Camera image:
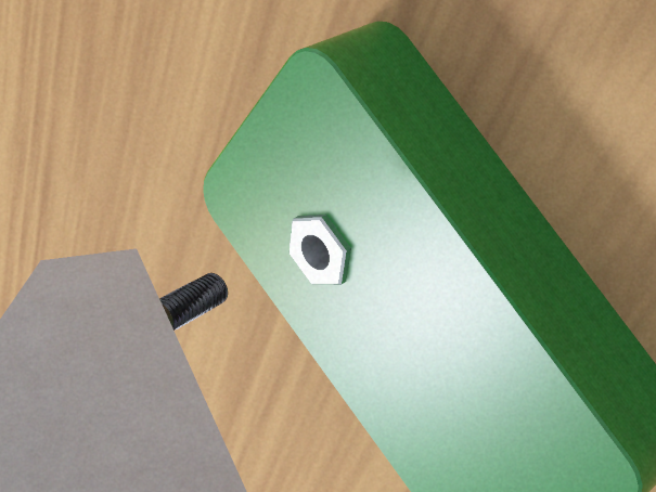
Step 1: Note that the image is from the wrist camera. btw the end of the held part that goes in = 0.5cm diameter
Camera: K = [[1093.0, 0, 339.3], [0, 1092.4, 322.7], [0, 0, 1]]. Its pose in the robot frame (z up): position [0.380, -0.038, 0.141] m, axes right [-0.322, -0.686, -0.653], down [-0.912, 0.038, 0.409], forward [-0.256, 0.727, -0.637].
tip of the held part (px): [215, 288]
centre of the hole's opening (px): [315, 252]
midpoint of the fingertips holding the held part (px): [104, 325]
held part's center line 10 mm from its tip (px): [170, 312]
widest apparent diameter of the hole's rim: 39 px
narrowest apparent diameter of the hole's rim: 25 px
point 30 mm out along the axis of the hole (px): [176, 329]
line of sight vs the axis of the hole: 49.6 degrees
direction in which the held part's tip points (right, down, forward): [0.55, -0.37, 0.75]
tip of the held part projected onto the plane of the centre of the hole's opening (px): [319, 232]
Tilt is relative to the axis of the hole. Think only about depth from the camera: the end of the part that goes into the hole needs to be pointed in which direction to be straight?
Toward the camera
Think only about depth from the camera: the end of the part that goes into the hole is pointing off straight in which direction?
Away from the camera
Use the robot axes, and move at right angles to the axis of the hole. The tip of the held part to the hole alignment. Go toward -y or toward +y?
+y
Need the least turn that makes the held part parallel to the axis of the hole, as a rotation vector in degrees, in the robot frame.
[-9, -2, 0]
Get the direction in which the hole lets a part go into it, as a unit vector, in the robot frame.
[0.00, 0.00, -1.00]
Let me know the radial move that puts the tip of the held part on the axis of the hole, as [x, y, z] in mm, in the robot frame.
[-3.2, 2.6, 0.0]
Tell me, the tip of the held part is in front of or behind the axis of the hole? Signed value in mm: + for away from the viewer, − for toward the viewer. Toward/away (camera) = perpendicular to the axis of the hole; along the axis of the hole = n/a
-3.3
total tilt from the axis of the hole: 9.3 degrees
